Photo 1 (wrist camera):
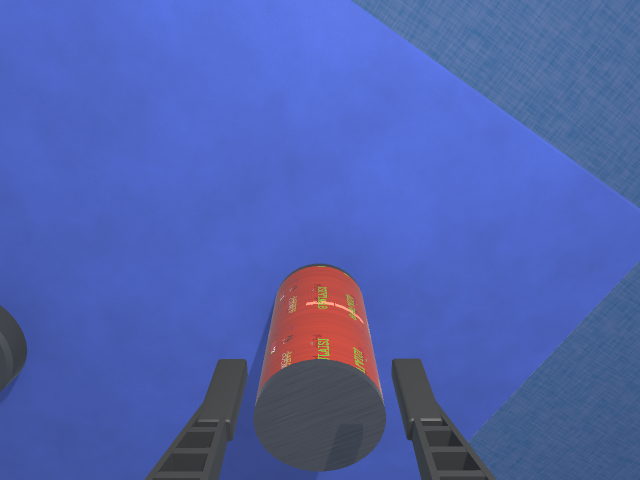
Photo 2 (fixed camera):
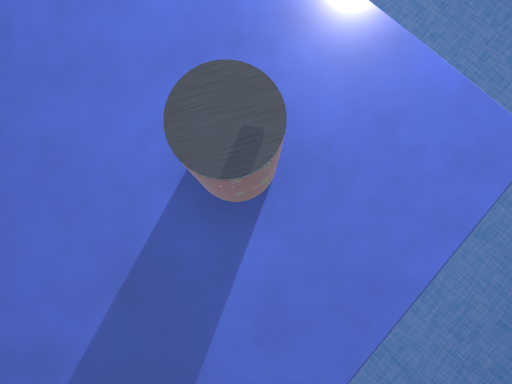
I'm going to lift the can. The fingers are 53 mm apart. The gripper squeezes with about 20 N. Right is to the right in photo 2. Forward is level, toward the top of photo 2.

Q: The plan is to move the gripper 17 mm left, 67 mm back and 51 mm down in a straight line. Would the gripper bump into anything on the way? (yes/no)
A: yes
